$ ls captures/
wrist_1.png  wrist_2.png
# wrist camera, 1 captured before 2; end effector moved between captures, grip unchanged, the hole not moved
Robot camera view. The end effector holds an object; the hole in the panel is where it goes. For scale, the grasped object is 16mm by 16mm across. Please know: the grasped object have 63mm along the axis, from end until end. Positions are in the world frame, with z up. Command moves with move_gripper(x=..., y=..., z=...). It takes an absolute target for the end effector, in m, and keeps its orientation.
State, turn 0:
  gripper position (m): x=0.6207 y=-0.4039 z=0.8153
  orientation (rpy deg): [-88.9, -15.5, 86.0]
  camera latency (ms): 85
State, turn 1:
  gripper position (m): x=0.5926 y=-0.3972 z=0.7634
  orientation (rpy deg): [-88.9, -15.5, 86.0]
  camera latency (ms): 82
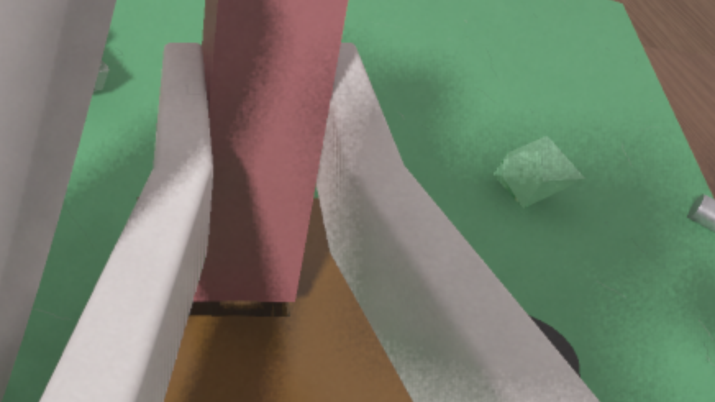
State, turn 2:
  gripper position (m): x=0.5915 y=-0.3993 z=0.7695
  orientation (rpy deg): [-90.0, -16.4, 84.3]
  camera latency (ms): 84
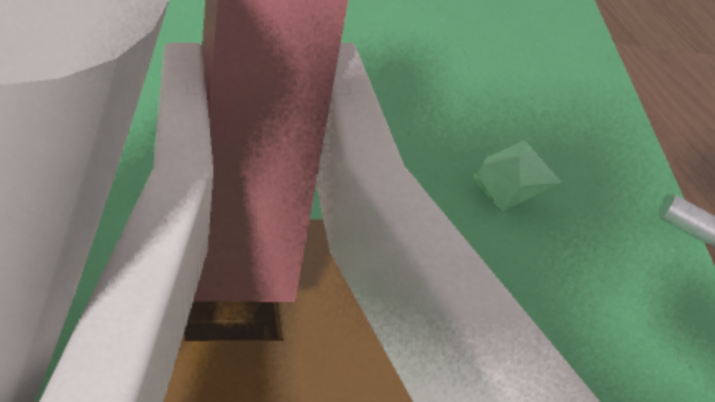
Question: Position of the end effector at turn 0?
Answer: x=0.6207 y=-0.4039 z=0.8153

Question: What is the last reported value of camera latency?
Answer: 84 ms

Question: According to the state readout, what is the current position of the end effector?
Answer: x=0.5915 y=-0.3993 z=0.7695
